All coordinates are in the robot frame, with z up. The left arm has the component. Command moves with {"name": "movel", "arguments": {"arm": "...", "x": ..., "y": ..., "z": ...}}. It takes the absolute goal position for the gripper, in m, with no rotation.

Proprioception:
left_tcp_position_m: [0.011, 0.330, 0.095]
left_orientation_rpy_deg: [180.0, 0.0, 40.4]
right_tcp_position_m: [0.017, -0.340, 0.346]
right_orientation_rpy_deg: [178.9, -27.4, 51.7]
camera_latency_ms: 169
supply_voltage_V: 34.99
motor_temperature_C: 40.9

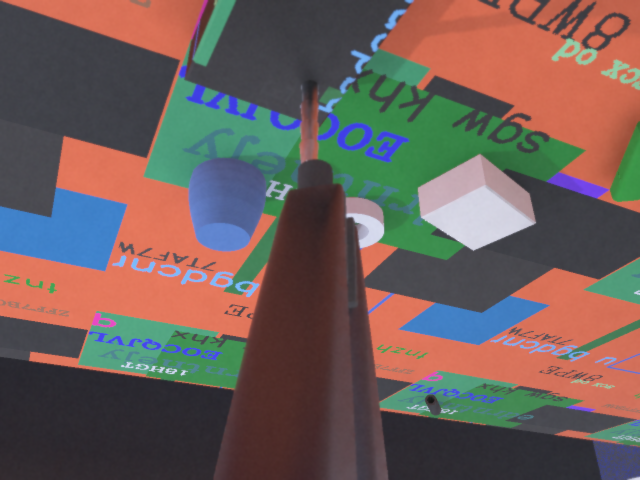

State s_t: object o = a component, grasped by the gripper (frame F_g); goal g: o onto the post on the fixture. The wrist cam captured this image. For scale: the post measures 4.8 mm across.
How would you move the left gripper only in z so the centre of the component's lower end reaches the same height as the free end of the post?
{"name": "movel", "arguments": {"arm": "left", "x": 0.011, "y": 0.330, "z": 0.093}}
